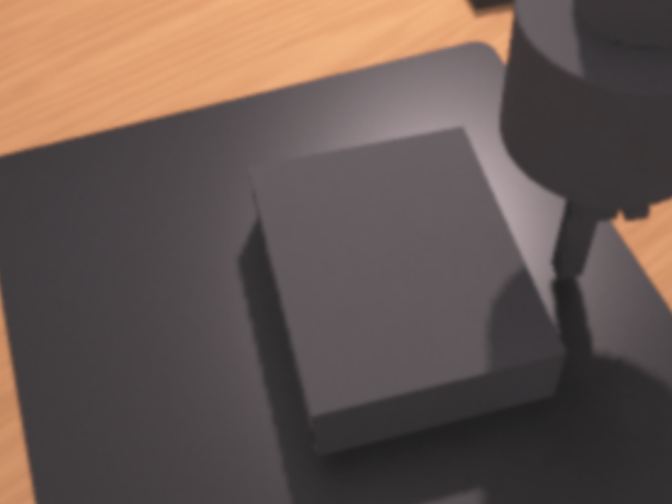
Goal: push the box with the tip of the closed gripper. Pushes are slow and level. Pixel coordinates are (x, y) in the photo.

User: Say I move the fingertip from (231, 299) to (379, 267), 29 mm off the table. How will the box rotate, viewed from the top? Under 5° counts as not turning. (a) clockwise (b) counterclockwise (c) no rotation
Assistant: c
